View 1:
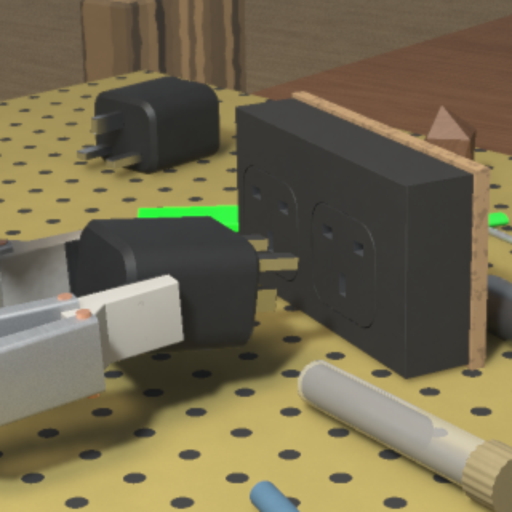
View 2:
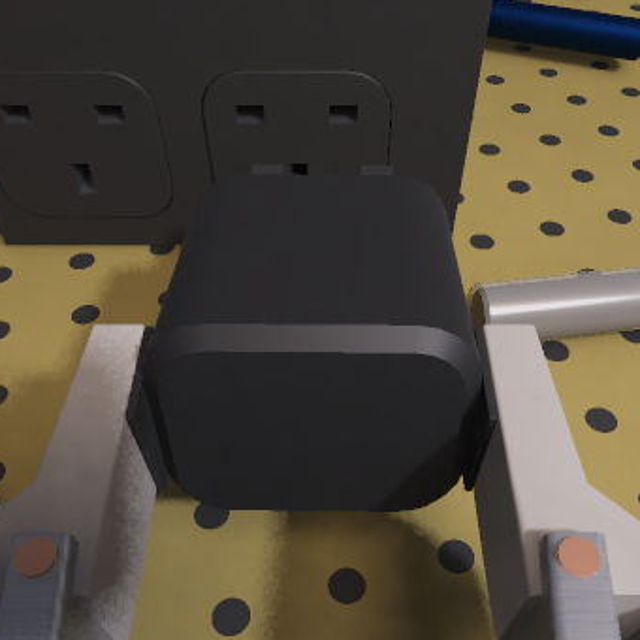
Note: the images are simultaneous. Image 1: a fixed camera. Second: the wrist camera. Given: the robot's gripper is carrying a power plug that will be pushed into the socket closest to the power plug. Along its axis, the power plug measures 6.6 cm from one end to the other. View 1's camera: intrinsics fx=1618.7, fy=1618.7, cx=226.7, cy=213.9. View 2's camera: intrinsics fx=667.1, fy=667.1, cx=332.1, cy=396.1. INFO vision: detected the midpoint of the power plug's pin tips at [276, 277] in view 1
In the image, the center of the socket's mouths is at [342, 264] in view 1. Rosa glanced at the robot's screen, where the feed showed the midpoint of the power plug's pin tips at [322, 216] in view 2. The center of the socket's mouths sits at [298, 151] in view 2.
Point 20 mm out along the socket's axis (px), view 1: [293, 274]
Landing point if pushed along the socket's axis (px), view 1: [351, 262]
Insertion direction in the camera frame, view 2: [0.00, -0.78, 0.63]
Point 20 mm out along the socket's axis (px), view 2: [295, 199]
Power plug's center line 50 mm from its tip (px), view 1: [144, 284]
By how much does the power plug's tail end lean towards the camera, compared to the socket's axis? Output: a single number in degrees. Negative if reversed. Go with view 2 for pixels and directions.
8
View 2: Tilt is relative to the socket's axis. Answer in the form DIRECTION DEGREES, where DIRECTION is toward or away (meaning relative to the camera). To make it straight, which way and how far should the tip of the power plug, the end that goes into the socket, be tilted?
toward 8
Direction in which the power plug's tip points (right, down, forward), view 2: [0.01, -0.69, 0.73]
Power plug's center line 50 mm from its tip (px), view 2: [316, 368]
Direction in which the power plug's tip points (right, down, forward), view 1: [0.89, -0.03, 0.45]
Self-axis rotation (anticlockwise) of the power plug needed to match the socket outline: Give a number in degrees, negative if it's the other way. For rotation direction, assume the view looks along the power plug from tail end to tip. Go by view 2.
0
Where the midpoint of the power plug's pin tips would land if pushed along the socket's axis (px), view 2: [324, 141]
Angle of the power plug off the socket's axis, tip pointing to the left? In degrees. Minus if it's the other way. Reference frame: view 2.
-1
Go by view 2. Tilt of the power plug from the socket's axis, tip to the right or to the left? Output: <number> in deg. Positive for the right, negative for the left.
1
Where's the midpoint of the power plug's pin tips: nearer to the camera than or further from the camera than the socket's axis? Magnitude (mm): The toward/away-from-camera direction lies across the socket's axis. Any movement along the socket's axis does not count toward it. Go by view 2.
Nearer, 3.2 mm
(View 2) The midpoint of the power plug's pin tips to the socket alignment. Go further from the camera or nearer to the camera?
Further
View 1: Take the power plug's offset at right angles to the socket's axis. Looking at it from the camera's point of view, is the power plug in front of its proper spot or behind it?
front
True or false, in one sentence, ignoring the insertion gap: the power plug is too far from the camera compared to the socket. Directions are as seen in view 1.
False, it is not too far from the camera.
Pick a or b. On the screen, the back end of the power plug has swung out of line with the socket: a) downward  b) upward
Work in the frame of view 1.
b
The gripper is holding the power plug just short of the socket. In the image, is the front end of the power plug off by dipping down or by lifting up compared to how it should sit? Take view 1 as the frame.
down
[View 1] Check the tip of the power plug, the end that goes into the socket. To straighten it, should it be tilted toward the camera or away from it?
Toward the camera
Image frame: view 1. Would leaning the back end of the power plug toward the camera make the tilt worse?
Yes
